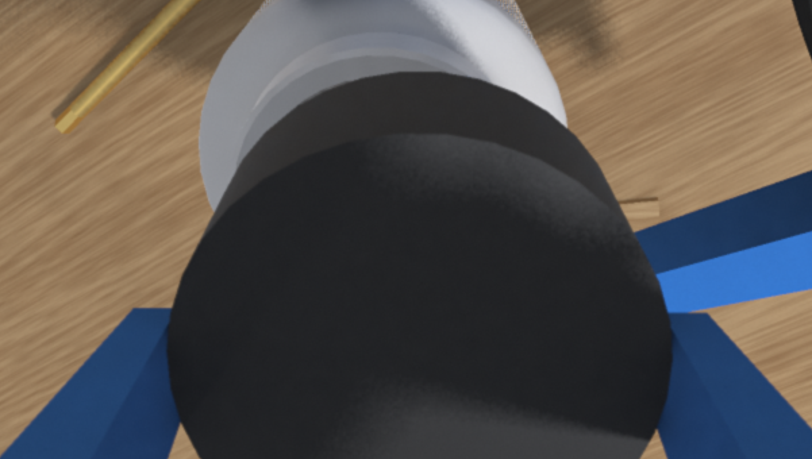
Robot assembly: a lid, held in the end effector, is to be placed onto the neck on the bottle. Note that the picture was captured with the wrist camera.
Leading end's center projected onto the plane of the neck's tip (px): [417, 196]
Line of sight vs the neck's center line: 22°
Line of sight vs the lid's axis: 26°
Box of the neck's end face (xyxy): [235, 55, 525, 325]

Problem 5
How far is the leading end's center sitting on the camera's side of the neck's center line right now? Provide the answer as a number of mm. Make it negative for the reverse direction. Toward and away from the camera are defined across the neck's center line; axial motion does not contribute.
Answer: 0.8
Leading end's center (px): [417, 273]
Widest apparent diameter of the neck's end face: 290 px
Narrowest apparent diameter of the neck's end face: 268 px

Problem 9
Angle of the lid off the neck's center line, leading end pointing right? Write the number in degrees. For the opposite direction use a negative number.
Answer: 0
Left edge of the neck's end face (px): [234, 192]
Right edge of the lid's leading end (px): [623, 282]
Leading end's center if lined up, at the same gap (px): [371, 275]
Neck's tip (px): [379, 199]
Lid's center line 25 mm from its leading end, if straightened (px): [417, 367]
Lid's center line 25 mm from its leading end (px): [417, 365]
